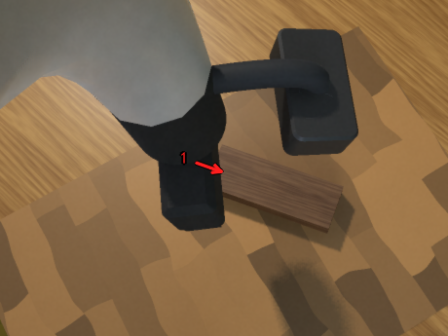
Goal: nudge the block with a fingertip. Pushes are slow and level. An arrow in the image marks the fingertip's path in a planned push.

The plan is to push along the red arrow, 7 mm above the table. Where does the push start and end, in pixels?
From (196, 162) to (220, 171)

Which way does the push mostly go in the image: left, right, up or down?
right

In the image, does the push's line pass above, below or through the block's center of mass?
Through it

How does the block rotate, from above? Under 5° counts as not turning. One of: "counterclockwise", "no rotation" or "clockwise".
no rotation
